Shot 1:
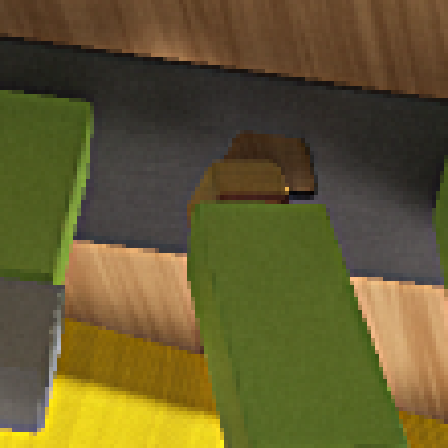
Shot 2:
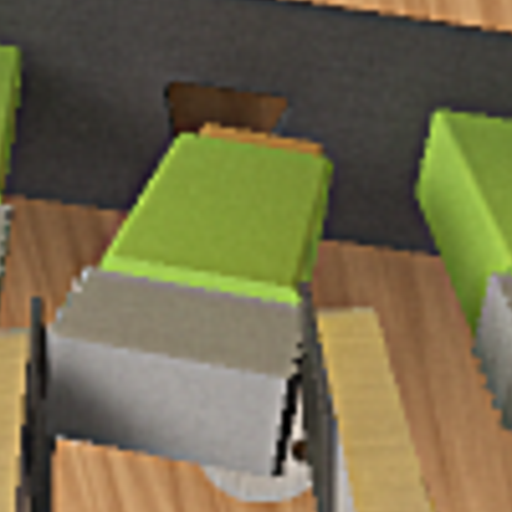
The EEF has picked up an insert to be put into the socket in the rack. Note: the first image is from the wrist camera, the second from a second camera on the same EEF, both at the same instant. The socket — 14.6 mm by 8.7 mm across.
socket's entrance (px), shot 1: (267, 165)
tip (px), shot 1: (240, 186)
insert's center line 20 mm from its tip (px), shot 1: (265, 276)
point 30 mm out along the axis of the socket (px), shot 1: (267, 276)
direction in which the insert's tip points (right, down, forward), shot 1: [-0.21, -0.66, 0.72]
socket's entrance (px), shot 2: (223, 125)
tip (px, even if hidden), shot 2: (258, 167)
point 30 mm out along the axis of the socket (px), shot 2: (238, 222)
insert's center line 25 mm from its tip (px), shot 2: (234, 229)
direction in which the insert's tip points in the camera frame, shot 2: [0.14, -0.26, 0.96]
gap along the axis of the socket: 9.7 mm
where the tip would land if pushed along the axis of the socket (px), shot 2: (253, 138)
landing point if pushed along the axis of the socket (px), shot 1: (241, 153)

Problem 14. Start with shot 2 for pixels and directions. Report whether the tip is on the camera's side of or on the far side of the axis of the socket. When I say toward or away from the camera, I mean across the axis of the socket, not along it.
far side

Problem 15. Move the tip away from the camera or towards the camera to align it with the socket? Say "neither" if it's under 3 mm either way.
neither

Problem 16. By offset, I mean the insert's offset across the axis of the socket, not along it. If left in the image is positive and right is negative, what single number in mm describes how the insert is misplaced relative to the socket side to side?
-3.3 mm

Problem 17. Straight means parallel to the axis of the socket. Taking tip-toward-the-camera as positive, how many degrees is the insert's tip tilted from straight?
-8 degrees

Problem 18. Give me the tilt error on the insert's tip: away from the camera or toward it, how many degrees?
Away from the camera, 8°

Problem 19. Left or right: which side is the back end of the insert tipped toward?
Left

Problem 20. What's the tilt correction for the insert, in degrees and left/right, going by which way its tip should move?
9° left
